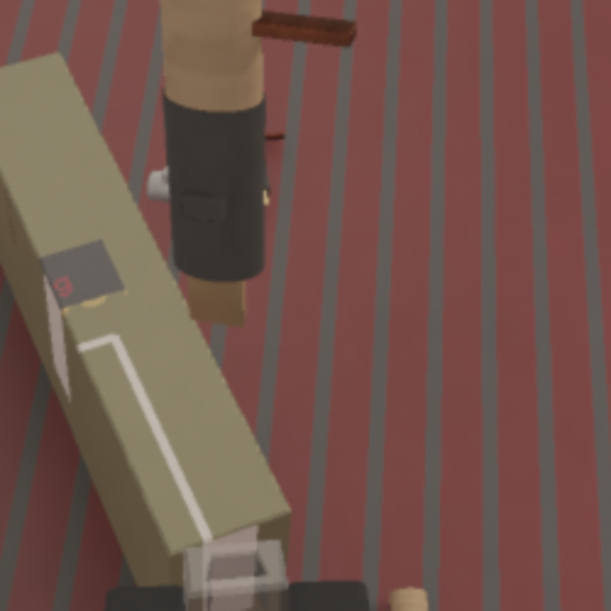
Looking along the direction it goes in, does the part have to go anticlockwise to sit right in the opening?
Yes
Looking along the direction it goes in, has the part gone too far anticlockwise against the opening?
No
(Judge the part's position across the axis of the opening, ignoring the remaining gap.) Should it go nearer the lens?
Yes
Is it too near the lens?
No
